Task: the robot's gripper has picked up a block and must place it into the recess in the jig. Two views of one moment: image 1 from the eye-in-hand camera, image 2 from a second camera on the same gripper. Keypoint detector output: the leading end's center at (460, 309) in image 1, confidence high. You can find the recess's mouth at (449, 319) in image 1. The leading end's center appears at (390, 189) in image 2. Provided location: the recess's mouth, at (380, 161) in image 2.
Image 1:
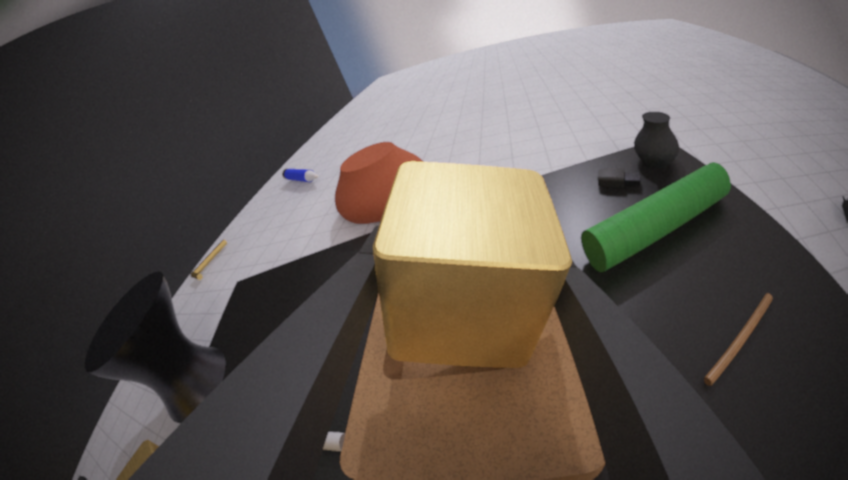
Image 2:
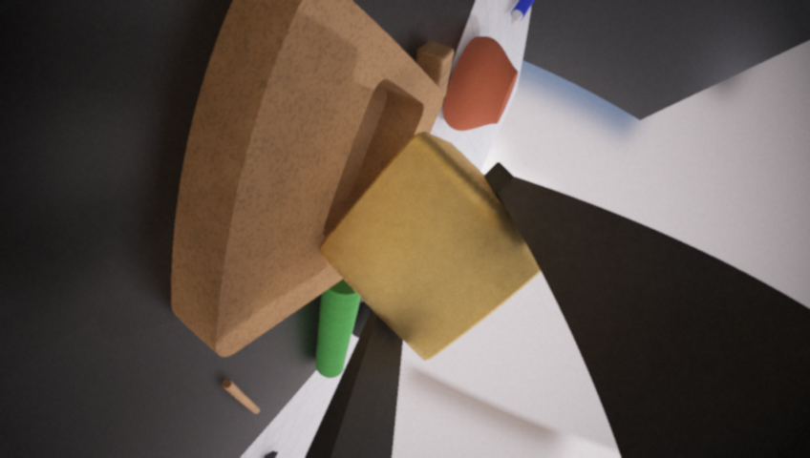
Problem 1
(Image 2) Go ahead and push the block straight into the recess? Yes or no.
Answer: No. Swing the block's back end 20 degrees up in the image and 3 degrees toward the camera, pivoting on its leading end. Shift the block 9 mm up in the image and 2 mm away from the camera. Then push it straight in.
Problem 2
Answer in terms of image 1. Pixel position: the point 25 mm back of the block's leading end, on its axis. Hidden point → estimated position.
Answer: (465, 269)
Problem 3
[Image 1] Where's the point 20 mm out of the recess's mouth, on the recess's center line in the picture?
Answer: (436, 291)
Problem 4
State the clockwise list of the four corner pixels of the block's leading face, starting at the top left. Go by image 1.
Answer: (406, 262), (516, 269), (527, 367), (388, 358)
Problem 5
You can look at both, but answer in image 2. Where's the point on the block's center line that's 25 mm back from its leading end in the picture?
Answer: (434, 233)
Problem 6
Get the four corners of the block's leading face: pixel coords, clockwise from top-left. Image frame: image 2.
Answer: (417, 130), (450, 143), (375, 225), (315, 251)
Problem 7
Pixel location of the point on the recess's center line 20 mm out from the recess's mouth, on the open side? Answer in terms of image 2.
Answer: (423, 180)
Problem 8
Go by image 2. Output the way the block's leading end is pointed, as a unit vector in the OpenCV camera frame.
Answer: [-0.70, -0.71, 0.08]
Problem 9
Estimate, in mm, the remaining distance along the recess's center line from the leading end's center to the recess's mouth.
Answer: 10 mm
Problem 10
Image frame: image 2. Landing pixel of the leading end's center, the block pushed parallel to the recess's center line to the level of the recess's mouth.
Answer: (370, 180)
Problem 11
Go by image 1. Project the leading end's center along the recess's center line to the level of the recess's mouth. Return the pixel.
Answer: (466, 322)
